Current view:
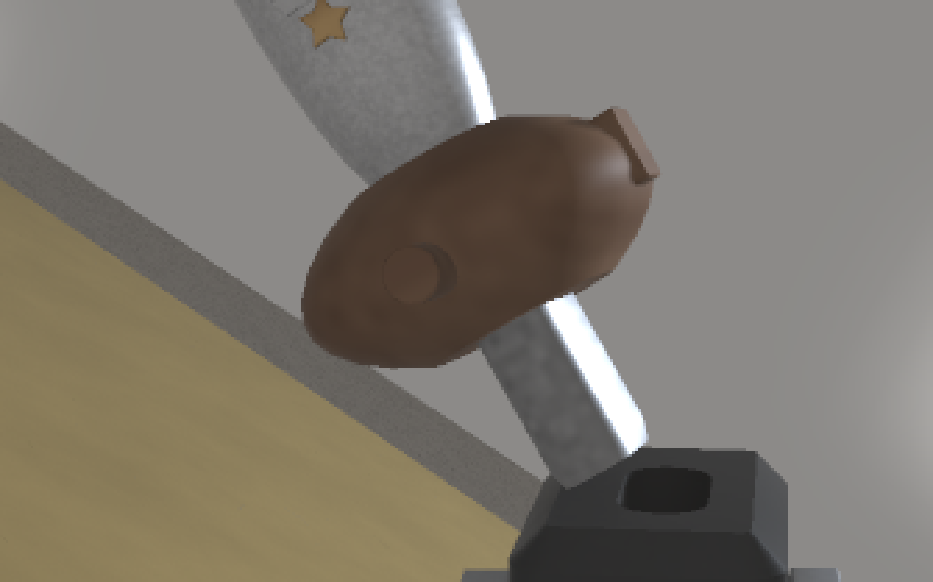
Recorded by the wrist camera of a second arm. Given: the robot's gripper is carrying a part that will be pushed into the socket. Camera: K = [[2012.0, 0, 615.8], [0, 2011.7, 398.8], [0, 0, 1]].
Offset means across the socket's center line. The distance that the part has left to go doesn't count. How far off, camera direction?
3.1 mm too close to the camera.
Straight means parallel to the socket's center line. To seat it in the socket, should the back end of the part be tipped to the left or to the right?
right
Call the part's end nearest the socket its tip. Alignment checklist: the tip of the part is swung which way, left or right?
right
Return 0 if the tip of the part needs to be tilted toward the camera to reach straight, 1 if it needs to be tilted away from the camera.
1
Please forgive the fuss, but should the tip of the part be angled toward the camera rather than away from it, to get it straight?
No
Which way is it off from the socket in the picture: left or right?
Left
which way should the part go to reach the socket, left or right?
right
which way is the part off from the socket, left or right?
left
